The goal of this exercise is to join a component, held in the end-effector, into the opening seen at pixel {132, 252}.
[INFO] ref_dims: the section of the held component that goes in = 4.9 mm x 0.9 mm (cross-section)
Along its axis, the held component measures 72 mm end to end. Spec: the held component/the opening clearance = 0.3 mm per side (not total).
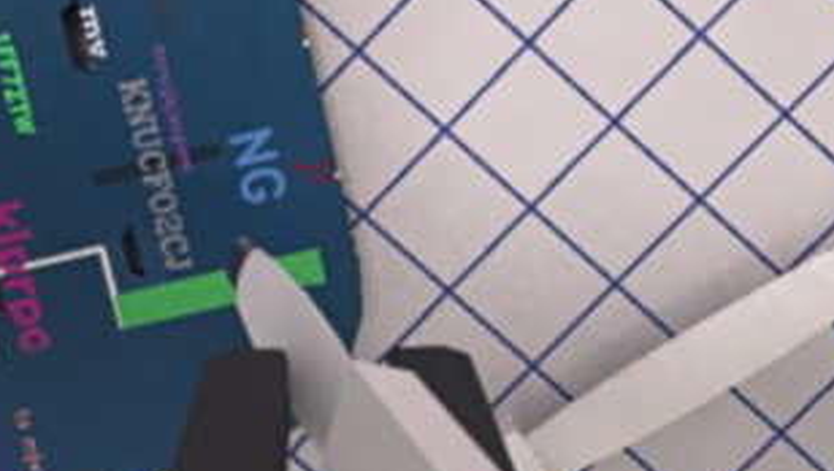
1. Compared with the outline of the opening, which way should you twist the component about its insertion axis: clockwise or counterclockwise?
Twist it counterclockwise.

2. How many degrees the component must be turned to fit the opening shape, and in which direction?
29° counterclockwise

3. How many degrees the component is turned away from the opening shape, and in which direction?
29° clockwise

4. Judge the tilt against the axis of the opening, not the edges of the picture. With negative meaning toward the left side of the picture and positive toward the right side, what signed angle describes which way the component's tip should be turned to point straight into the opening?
+8°

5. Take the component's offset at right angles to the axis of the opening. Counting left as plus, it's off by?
-10 mm

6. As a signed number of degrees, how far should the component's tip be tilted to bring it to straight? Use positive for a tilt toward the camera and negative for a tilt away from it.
+3°

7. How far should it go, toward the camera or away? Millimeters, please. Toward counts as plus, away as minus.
-1 mm

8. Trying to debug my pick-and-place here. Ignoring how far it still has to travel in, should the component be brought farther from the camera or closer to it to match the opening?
Farther

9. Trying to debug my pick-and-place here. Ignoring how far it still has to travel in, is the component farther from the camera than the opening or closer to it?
Closer
